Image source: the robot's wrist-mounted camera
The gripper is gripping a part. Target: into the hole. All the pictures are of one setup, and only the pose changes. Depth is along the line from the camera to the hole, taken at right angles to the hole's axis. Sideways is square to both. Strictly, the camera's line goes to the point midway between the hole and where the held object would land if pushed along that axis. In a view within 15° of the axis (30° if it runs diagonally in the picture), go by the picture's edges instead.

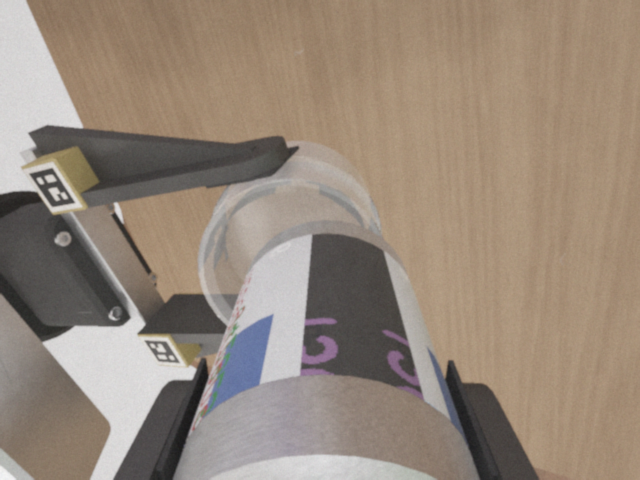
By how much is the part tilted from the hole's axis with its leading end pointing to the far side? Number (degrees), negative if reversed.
-2

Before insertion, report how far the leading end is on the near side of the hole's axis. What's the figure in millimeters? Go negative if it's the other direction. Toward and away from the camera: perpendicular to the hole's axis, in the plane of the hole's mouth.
-3

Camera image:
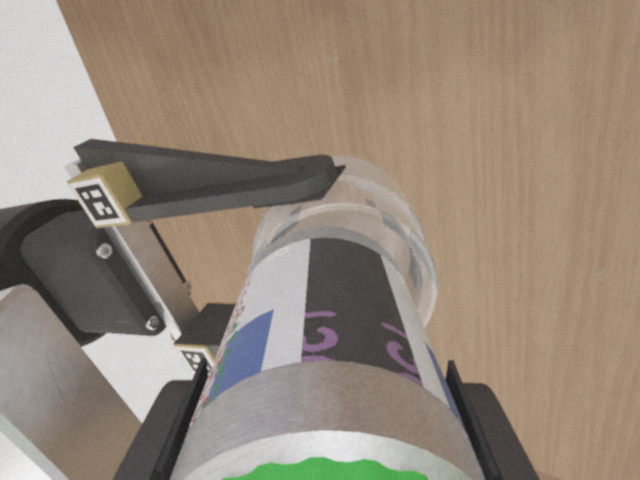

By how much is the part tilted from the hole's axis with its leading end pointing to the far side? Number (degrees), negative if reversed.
2

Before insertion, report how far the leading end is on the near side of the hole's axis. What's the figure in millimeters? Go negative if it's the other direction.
0

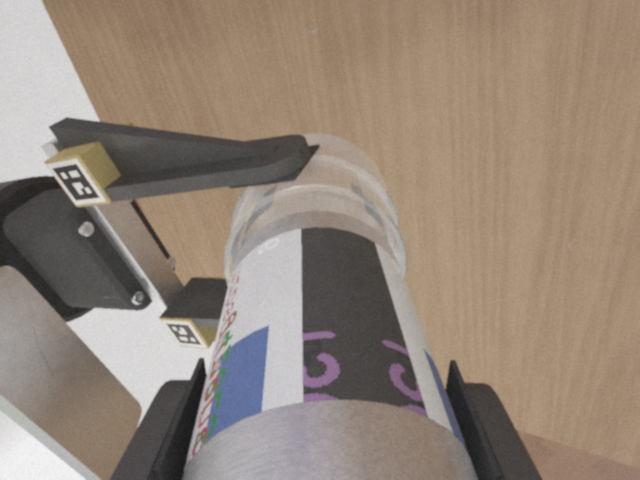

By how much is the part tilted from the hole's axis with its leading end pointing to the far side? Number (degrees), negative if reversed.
-3

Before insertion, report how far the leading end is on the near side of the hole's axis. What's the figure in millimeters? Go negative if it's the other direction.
2

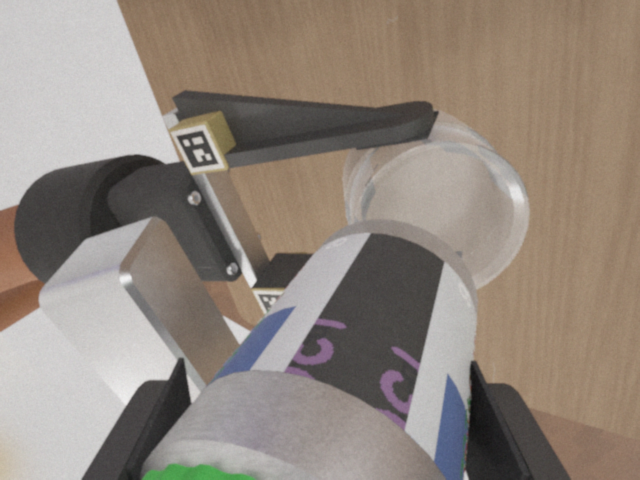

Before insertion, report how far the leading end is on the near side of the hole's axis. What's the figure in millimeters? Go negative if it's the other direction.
-1

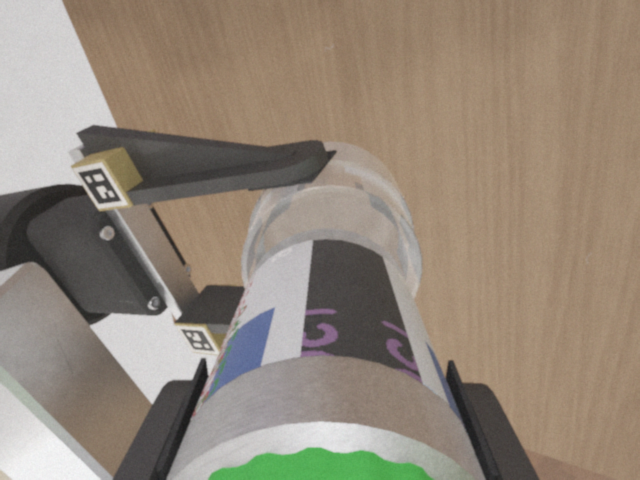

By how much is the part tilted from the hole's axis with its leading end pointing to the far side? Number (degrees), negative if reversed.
5

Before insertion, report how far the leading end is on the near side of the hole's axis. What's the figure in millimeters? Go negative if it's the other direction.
-3

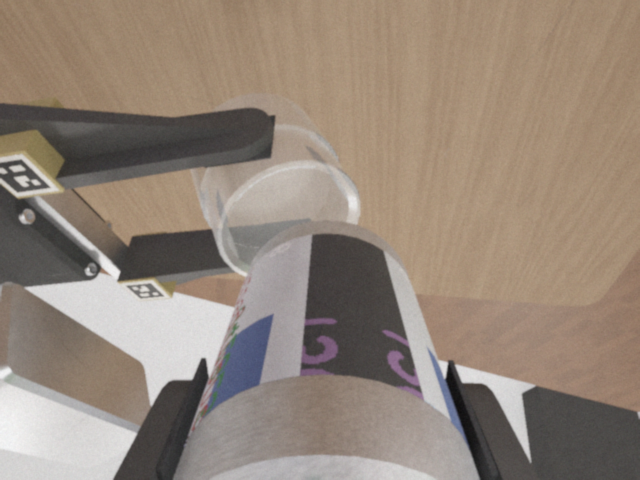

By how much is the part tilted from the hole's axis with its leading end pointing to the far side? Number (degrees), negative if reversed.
25

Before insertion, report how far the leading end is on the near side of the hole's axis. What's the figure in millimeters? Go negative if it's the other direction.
8
